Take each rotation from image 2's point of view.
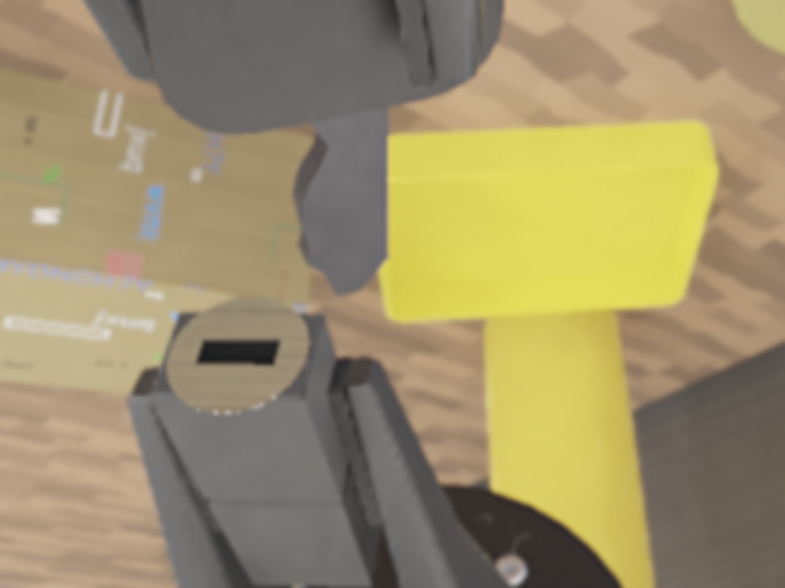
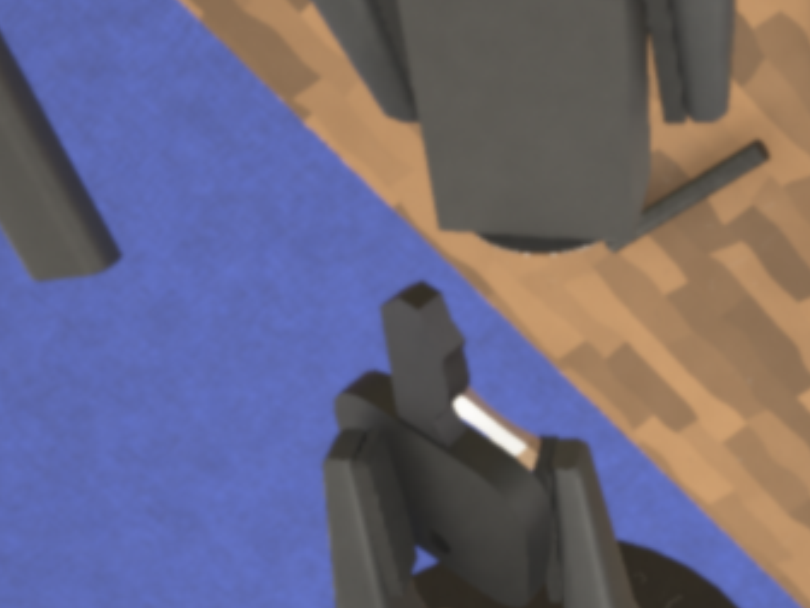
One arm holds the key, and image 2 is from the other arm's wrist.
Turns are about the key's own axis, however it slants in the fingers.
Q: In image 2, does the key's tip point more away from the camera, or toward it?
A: Toward
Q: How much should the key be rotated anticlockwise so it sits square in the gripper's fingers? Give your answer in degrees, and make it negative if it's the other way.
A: 29
